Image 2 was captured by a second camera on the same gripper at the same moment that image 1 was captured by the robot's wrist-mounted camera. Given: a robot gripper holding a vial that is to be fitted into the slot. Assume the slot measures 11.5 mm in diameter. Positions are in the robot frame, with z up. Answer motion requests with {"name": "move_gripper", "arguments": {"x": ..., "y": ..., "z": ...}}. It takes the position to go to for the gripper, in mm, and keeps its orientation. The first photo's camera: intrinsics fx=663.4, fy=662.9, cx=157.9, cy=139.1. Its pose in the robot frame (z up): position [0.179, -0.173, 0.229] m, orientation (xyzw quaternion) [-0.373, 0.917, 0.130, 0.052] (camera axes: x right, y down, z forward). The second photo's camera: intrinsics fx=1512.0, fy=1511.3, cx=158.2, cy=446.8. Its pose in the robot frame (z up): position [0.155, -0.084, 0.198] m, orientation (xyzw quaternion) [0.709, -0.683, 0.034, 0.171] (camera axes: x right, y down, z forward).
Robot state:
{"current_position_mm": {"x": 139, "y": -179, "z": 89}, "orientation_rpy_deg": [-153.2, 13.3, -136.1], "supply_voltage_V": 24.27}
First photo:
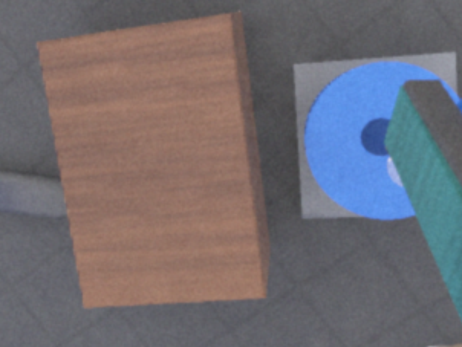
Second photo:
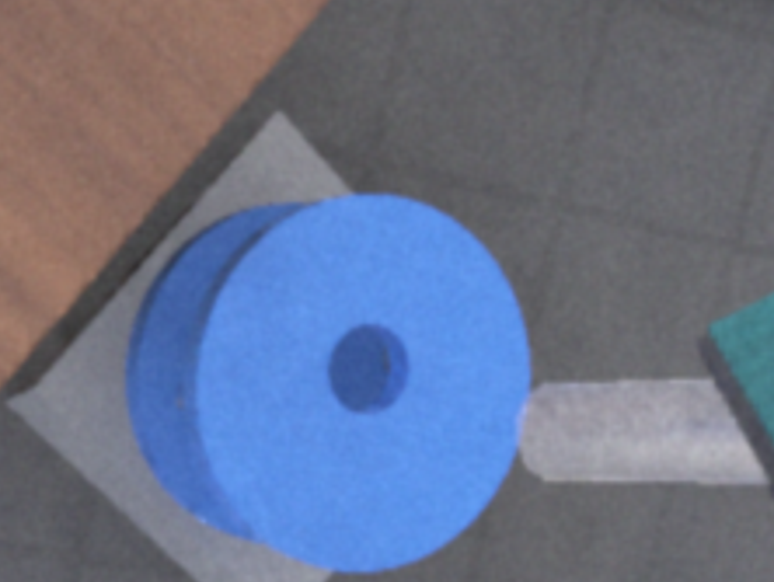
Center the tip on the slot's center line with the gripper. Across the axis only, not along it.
{"name": "move_gripper", "arguments": {"x": 143, "y": -182, "z": 88}}
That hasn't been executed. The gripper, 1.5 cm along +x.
{"name": "move_gripper", "arguments": {"x": 154, "y": -179, "z": 89}}
